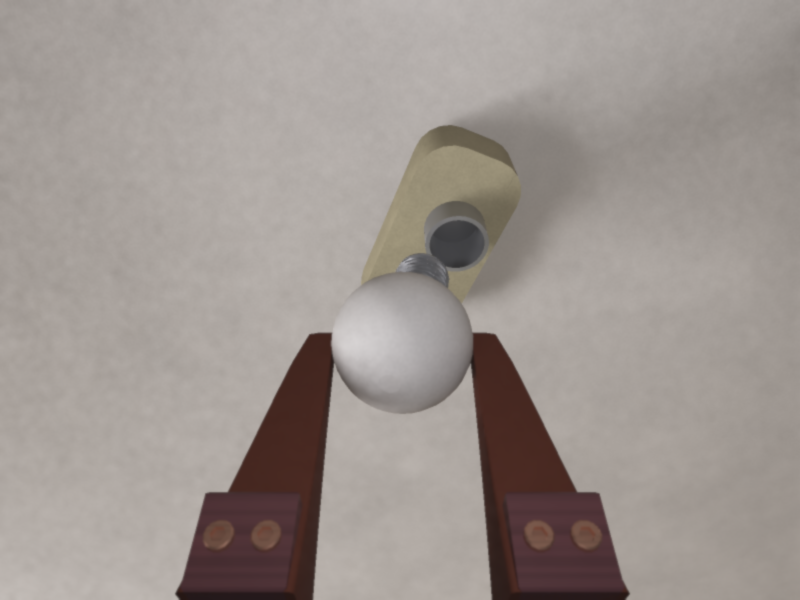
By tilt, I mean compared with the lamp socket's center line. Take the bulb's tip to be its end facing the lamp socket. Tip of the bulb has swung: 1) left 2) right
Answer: 2

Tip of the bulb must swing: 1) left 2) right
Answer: 1

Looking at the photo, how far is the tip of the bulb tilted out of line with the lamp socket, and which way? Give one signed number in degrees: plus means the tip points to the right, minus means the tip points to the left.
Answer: 9°

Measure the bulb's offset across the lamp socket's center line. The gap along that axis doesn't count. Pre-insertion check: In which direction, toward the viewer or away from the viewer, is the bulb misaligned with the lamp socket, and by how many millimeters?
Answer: Away from the viewer, 2 mm

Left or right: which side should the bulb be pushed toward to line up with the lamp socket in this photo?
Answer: right

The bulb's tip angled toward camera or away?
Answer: away

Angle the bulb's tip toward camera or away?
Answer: toward

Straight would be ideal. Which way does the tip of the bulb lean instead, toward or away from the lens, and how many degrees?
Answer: Away from the lens, 8°
